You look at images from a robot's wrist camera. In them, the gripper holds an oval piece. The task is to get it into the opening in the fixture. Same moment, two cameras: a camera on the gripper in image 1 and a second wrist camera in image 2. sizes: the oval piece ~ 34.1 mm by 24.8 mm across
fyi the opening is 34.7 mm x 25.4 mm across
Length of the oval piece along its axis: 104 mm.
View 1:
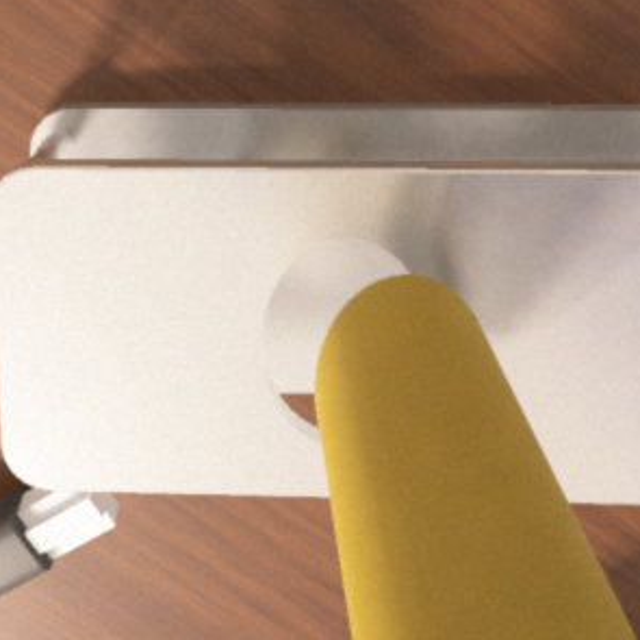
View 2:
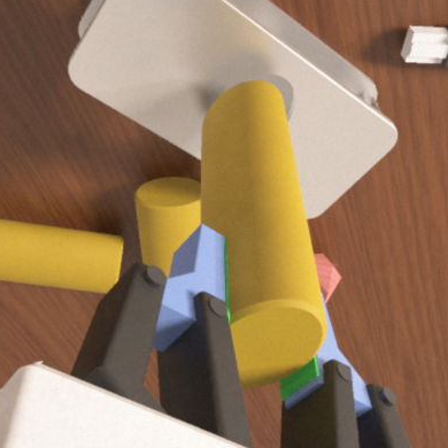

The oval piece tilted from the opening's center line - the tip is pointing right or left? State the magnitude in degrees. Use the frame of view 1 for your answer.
left, 3°
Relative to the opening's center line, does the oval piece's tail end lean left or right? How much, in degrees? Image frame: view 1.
right, 3°
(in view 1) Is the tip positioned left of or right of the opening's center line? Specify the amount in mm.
right, 7.1 mm
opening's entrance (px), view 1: [345, 345]
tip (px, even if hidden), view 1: [401, 382]
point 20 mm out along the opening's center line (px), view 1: [354, 413]
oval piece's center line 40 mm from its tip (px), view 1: [458, 564]
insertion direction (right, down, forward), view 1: [0.06, -0.27, 0.96]
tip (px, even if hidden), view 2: [241, 120]
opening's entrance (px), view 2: [254, 114]
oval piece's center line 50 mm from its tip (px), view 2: [249, 206]
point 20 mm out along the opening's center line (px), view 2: [260, 144]
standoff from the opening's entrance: 11.1 mm
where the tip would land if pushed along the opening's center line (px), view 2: [239, 104]
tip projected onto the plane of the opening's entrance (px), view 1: [393, 346]
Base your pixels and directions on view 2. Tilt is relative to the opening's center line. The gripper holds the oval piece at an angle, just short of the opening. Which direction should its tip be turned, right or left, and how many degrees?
Left, 2 degrees
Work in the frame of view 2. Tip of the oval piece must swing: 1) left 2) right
1
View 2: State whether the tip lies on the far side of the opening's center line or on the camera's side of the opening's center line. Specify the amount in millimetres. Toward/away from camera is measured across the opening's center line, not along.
camera's side, 5.4 mm
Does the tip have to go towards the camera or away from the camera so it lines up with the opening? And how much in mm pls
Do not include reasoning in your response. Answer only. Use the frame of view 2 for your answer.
away, 5.4 mm
